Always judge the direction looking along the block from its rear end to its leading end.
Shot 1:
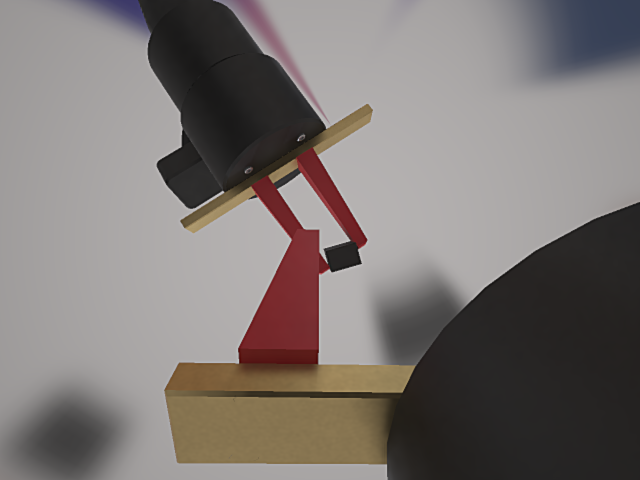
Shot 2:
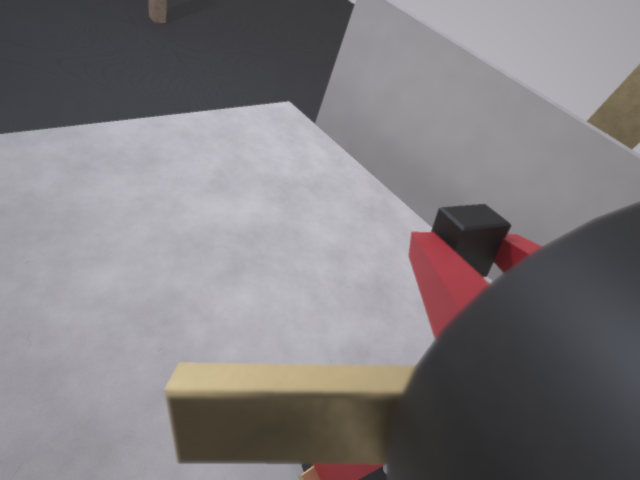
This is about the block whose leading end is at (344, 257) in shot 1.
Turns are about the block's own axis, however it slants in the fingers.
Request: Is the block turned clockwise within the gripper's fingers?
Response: No
